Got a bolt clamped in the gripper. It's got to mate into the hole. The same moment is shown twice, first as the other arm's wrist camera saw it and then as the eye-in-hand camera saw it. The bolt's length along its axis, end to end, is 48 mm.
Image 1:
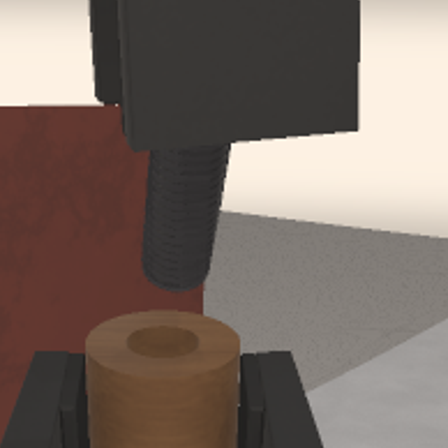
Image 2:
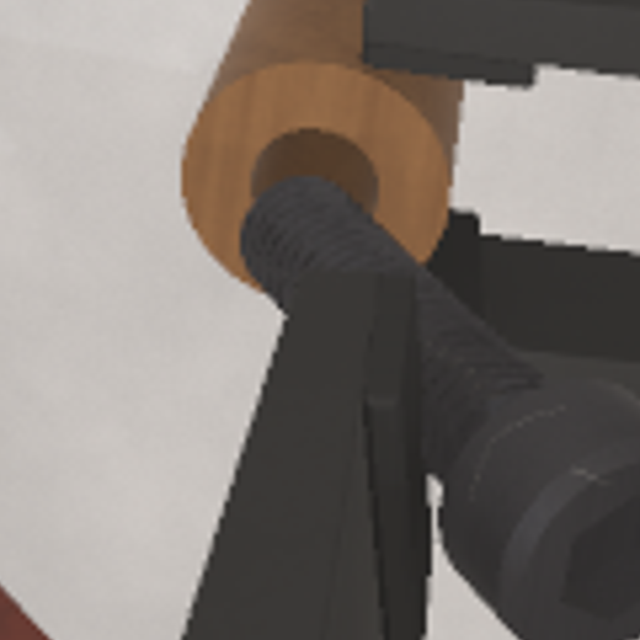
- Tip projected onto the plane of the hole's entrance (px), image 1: (175, 340)
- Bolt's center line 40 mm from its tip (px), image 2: (556, 494)
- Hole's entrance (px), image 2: (314, 187)
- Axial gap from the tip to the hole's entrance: 11.6 mm
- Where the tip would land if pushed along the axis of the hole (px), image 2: (313, 168)
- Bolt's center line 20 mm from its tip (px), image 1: (188, 164)
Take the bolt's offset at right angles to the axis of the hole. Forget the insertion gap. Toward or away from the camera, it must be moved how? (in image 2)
Away from the camera
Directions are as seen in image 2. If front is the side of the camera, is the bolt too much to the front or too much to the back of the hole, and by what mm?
Too much to the front, 1.7 mm.
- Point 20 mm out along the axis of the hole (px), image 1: (162, 210)
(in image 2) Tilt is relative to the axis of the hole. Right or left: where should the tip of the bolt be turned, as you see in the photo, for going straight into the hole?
right
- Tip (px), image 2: (295, 231)
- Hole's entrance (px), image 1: (162, 341)
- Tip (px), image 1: (175, 266)
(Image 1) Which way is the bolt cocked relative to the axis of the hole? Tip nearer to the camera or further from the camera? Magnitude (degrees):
Further, 30°
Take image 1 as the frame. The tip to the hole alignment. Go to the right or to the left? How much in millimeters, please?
Left, 1.8 mm
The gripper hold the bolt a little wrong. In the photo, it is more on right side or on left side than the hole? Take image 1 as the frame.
Right side
